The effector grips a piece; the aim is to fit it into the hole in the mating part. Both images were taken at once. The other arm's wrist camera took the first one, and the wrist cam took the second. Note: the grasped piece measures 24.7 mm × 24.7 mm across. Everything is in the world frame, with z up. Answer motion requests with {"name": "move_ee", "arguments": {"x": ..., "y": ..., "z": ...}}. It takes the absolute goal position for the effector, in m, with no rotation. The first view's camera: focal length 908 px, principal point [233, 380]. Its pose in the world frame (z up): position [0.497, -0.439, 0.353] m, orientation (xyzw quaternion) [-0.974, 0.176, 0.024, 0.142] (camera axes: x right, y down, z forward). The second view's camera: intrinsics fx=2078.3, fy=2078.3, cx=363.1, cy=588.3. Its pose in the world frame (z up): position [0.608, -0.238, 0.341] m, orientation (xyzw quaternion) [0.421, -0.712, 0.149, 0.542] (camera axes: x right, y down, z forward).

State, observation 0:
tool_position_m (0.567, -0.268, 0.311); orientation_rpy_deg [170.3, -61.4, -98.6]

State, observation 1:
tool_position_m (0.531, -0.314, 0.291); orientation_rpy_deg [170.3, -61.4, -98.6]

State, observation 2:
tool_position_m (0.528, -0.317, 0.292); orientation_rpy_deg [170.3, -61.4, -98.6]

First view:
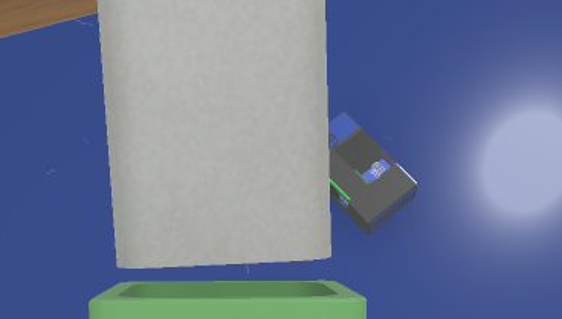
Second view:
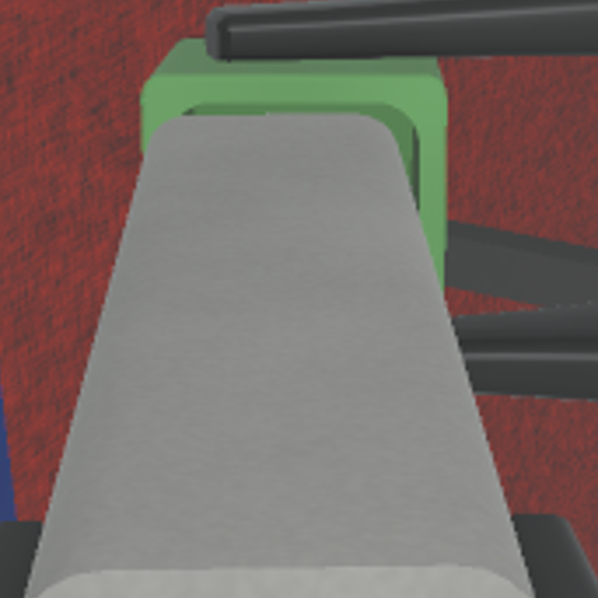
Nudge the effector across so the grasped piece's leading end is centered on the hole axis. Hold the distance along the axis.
{"name": "move_ee", "arguments": {"x": 0.528, "y": -0.318, "z": 0.294}}
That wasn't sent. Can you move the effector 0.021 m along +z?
{"name": "move_ee", "arguments": {"x": 0.528, "y": -0.317, "z": 0.313}}
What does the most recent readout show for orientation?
[170.3, -61.4, -98.6]
